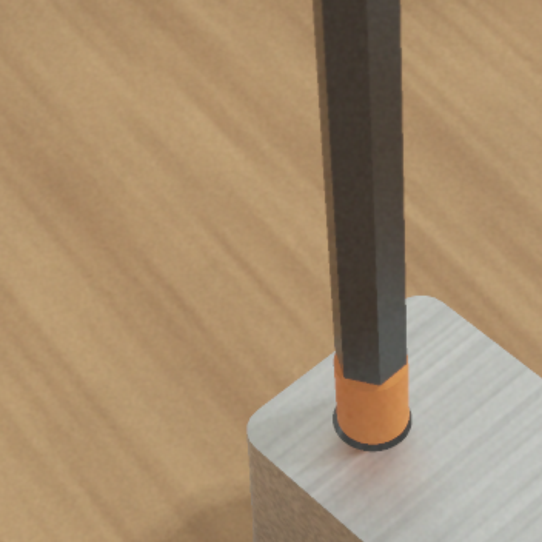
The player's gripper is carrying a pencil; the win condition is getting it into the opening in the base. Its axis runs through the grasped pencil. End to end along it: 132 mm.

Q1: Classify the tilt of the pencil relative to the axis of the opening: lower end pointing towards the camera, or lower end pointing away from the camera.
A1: Away
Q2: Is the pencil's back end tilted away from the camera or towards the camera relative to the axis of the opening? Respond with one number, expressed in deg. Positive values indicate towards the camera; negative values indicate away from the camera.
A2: +3
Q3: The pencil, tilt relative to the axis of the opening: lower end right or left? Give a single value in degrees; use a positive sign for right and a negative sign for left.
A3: +2
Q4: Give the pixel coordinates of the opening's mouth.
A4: (372, 419)
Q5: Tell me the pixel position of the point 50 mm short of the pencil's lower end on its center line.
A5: (362, 152)
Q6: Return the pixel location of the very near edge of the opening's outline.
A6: (371, 451)
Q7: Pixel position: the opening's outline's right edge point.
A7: (412, 419)
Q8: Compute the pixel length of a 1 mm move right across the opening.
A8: 8.2
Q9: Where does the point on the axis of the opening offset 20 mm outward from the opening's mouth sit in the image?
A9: (373, 316)
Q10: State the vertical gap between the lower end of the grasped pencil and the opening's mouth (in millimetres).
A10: 0.3 mm
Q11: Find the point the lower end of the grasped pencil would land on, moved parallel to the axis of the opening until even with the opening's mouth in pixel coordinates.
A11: (373, 419)
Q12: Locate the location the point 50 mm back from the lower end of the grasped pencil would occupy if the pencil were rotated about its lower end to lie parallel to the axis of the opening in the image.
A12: (377, 135)
